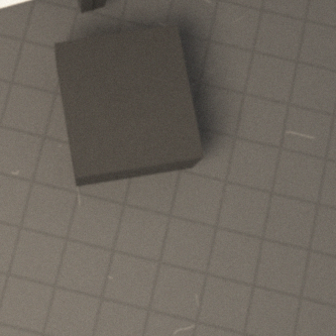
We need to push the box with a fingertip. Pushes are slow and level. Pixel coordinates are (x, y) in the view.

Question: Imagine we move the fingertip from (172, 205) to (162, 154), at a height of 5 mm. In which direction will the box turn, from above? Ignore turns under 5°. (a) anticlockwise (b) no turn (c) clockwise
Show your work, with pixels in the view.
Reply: In the view, it goes mostly up.
The center of mass is at (125, 107). Projected to the push's height, it's at (123, 112).
The push's line passes right of the center of mass.
Pushing up, right of the center of mass, turns it counterclockwise.
Answer: a
